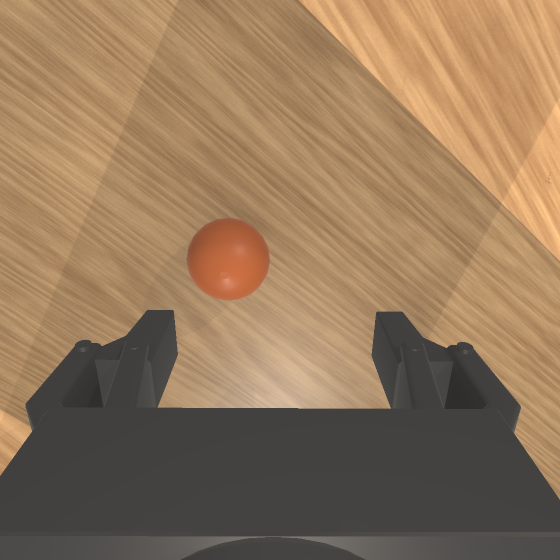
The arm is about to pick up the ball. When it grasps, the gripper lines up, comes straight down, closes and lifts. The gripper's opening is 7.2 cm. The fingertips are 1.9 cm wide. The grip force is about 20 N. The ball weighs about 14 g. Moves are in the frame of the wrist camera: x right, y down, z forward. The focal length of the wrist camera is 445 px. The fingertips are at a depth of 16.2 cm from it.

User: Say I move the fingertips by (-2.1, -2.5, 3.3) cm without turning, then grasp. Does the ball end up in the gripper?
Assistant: Yes

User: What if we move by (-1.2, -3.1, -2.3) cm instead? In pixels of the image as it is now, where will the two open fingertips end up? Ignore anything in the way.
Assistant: (119, 243) and (350, 245)

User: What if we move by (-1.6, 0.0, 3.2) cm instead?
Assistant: (155, 324) and (321, 325)

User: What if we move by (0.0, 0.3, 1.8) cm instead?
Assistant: (186, 336) and (364, 337)

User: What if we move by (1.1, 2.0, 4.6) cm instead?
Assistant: (222, 363) and (375, 364)

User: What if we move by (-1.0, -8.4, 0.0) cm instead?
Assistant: (149, 101) and (347, 103)

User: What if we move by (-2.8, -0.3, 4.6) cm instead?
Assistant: (139, 315) and (293, 316)

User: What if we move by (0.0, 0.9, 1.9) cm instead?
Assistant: (186, 351) and (363, 352)
